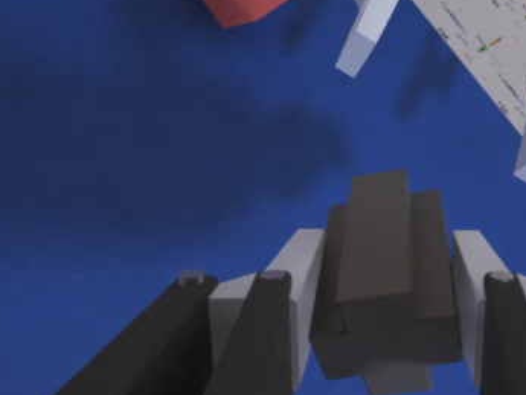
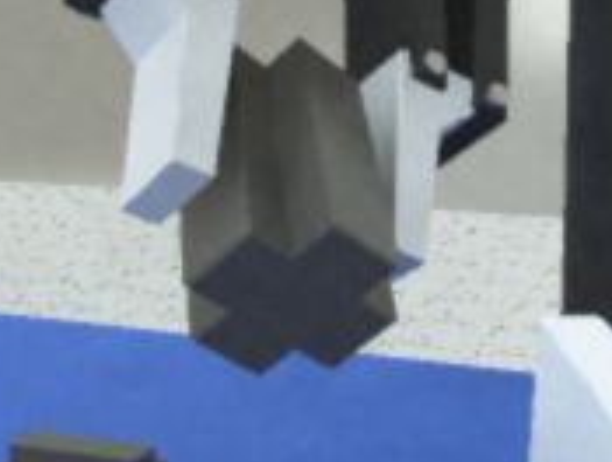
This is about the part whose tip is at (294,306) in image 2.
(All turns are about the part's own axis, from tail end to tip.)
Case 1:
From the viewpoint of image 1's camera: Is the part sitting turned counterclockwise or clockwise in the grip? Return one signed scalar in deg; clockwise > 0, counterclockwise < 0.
-11.9

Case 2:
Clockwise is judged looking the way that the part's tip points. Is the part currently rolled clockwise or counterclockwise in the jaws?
counterclockwise

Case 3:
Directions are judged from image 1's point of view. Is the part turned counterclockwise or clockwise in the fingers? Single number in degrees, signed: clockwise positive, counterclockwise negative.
-11.9

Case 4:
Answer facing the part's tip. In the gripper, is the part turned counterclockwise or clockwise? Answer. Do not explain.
clockwise

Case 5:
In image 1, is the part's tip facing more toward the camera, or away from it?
away
